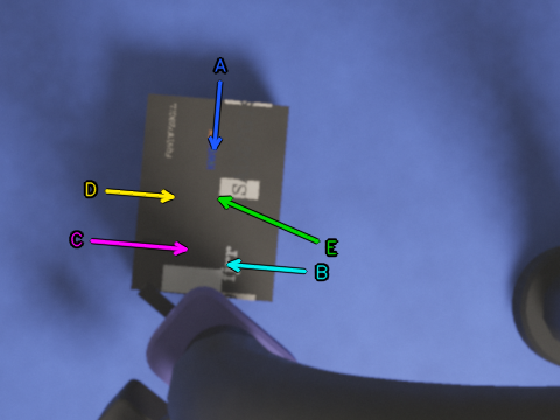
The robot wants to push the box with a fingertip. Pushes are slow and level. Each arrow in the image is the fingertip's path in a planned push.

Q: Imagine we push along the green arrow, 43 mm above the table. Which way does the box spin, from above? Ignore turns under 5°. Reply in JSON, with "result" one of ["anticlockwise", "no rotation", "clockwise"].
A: {"result": "no rotation"}
